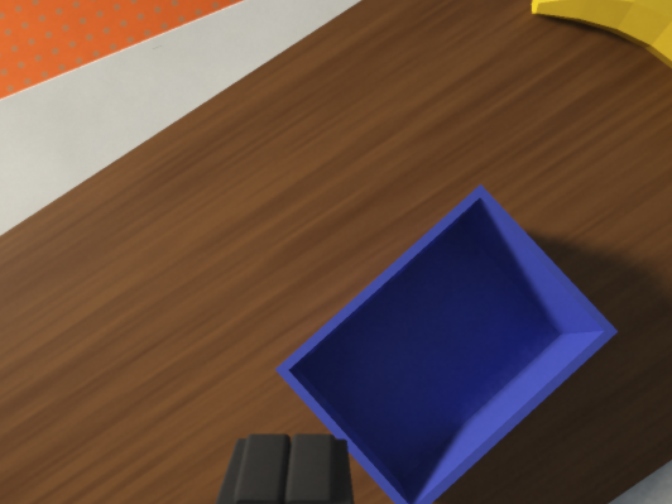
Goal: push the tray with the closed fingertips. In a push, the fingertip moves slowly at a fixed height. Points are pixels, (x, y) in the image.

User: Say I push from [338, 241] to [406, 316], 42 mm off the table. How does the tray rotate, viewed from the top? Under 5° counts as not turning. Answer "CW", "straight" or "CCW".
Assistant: straight
